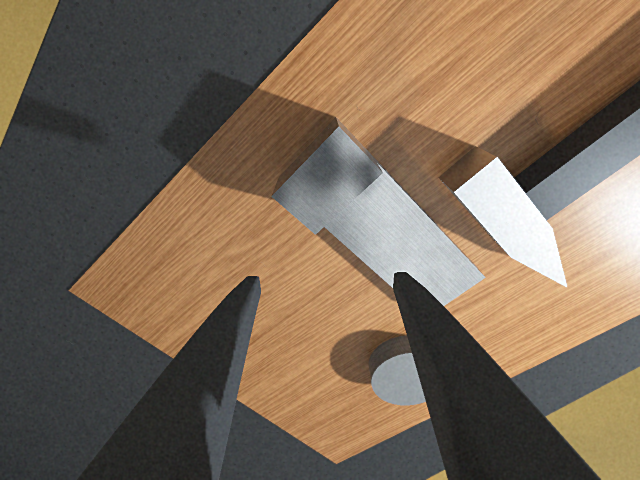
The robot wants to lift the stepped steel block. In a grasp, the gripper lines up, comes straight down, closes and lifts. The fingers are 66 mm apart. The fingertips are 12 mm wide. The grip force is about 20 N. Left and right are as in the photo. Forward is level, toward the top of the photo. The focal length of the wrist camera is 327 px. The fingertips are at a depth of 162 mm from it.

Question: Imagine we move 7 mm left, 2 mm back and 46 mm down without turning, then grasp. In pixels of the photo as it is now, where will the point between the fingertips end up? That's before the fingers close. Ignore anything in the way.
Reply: (314, 242)

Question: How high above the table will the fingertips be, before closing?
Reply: 41 mm

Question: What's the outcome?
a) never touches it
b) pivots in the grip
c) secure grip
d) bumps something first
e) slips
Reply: a
